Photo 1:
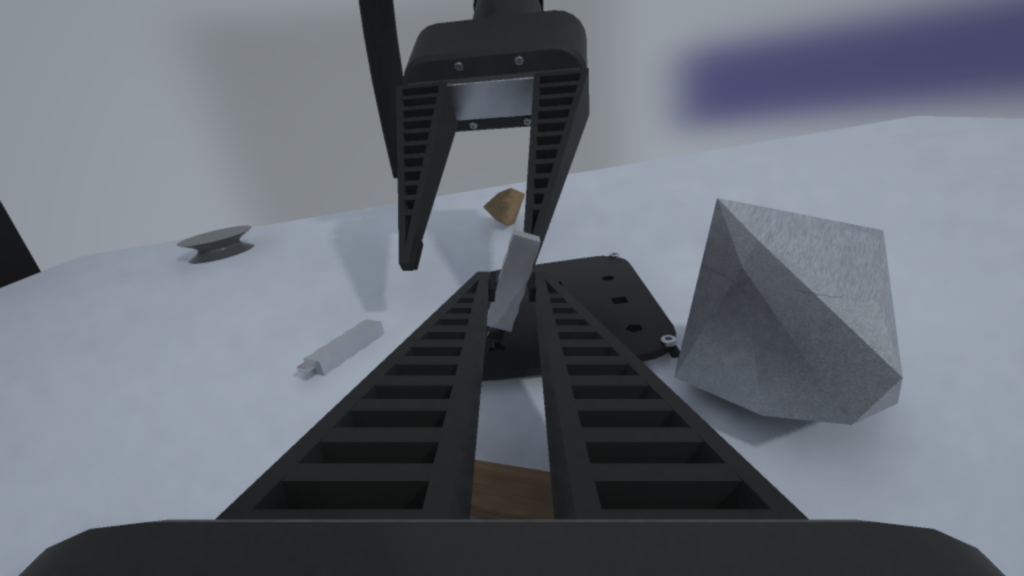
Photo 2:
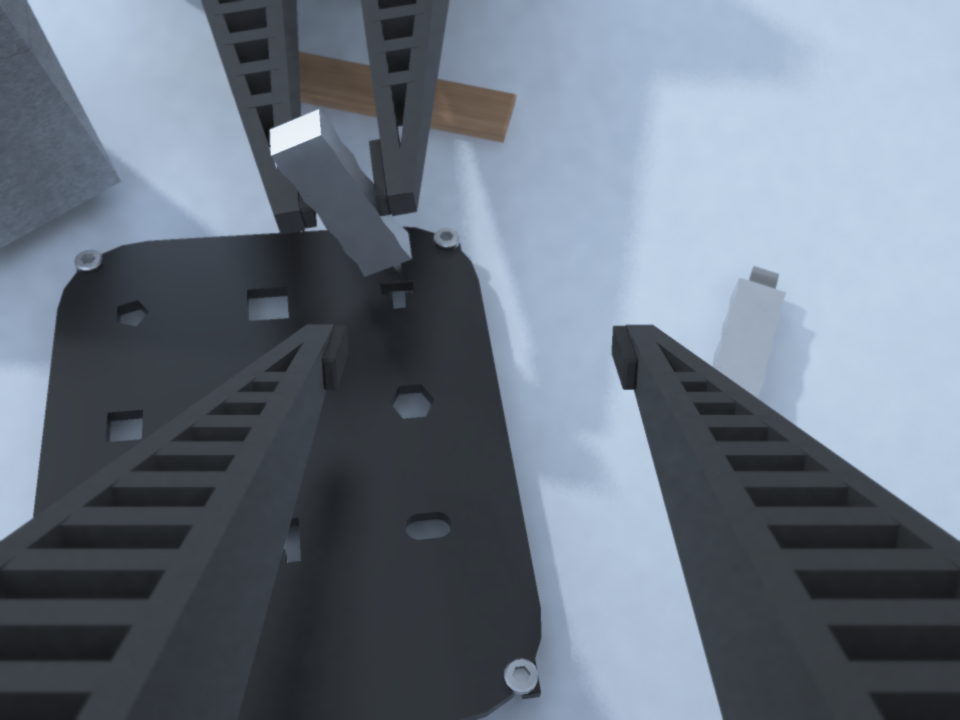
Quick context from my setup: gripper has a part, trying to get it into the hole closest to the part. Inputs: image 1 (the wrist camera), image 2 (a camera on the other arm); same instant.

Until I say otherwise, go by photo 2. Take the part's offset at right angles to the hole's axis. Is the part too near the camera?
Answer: No
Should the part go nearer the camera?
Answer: Yes
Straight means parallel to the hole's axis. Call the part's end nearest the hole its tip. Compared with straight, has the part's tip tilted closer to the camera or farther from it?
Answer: Farther from the camera.
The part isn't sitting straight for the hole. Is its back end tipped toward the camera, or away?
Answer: Toward
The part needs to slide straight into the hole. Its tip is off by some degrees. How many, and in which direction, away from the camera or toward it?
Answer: 2 degrees, away from the camera.
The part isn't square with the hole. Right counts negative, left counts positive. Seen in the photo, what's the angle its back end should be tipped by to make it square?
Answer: -25°
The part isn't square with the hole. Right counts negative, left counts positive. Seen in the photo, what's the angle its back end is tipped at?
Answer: 25°
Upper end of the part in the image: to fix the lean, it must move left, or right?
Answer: right
